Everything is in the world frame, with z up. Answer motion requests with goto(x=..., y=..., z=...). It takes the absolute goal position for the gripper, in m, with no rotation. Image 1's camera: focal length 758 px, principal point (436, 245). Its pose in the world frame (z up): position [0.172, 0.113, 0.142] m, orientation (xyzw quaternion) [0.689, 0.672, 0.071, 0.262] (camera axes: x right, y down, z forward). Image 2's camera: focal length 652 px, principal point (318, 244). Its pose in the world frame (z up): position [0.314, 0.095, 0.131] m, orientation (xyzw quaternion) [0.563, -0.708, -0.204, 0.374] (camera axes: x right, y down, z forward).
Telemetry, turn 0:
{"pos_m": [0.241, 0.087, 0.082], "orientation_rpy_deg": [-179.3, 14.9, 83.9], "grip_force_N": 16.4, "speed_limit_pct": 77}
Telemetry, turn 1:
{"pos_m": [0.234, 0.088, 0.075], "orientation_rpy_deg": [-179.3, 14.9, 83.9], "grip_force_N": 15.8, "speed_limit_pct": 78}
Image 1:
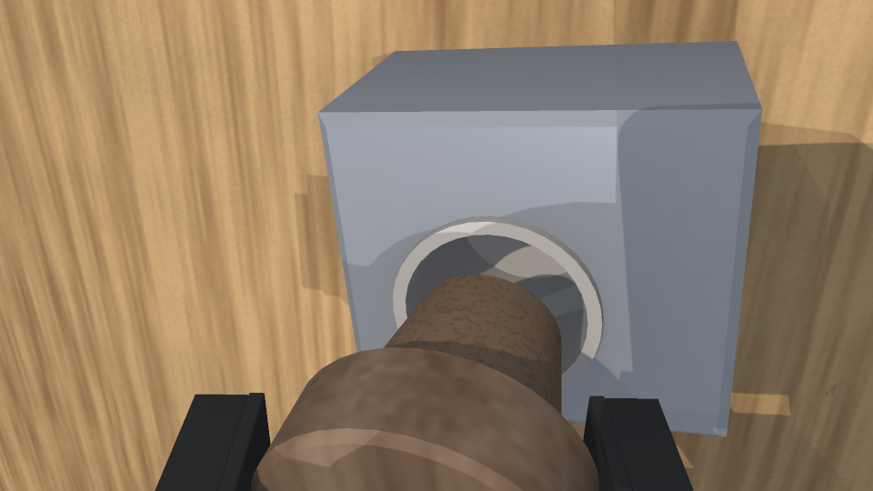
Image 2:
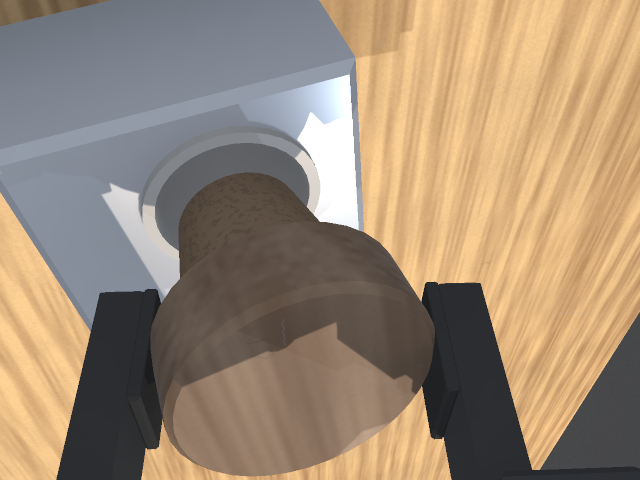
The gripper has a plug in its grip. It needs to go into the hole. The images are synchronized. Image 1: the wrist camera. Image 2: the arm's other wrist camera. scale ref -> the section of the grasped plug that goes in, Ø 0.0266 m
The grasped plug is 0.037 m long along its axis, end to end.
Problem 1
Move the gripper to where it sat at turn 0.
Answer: goto(x=0.241, y=0.087, z=0.082)
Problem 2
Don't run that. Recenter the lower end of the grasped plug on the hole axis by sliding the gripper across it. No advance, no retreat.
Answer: goto(x=0.234, y=0.088, z=0.075)
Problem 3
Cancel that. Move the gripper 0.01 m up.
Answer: goto(x=0.234, y=0.088, z=0.085)
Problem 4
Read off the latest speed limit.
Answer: 78%
